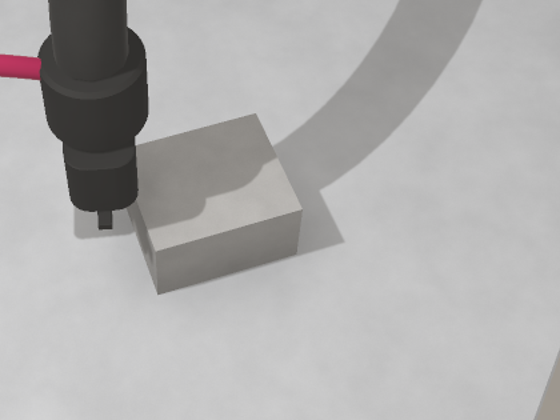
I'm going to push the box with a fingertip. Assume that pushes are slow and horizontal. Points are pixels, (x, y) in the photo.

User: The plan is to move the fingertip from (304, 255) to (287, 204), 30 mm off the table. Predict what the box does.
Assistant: It slides, and turns counterclockwise by about 25° (seen from above).

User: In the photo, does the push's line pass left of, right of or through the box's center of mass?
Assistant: Right of it

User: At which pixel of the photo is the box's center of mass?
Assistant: (207, 202)

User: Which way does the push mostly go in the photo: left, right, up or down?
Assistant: up
